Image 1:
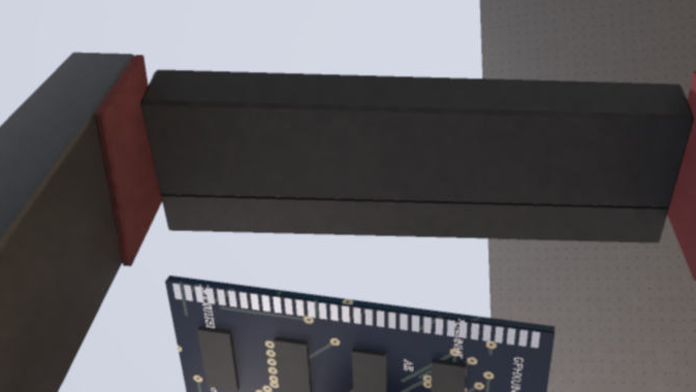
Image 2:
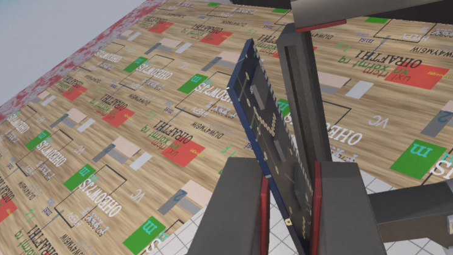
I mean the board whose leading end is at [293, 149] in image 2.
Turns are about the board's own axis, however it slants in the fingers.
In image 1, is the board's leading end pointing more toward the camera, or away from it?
Toward
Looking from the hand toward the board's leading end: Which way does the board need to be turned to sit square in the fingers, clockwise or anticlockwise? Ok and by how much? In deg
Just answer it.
Clockwise, 22 degrees
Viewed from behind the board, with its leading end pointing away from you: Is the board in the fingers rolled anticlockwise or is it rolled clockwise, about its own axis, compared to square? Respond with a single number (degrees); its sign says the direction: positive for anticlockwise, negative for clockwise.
22
